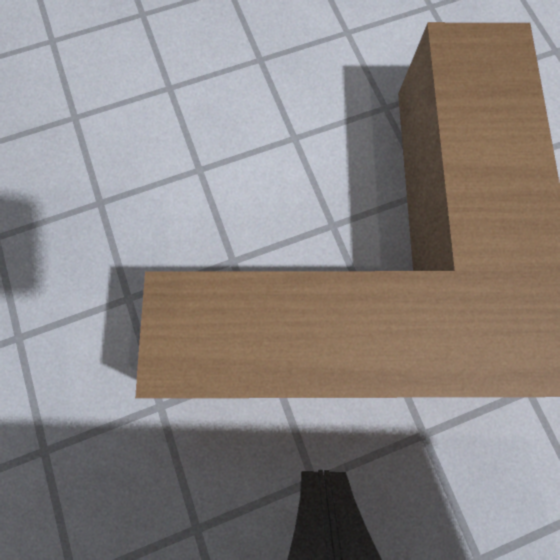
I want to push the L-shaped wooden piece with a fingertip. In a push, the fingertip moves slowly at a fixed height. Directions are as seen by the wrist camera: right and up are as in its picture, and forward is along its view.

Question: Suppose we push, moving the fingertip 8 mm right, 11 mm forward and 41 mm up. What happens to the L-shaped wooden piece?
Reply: It slides, and turns clockwise by about 10° (seen from above).
